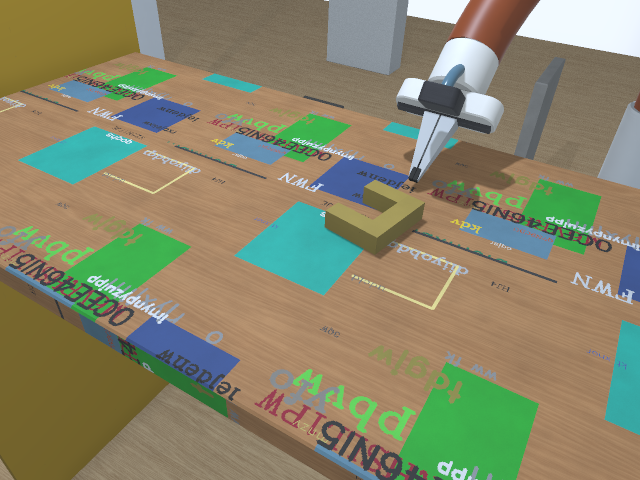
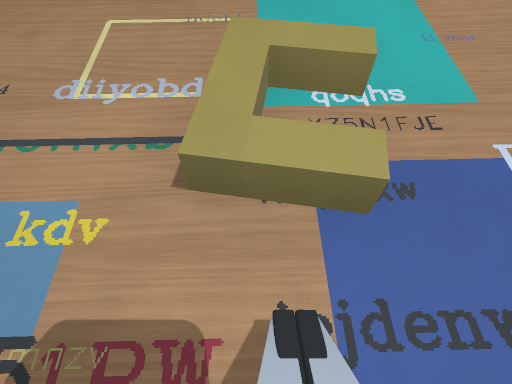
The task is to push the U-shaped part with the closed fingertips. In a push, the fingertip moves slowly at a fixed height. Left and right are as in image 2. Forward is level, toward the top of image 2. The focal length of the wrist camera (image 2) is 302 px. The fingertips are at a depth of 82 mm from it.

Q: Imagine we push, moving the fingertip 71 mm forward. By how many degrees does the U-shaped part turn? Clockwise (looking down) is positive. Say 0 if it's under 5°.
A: 0

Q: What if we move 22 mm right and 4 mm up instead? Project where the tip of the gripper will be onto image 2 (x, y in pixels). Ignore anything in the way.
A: (378, 318)
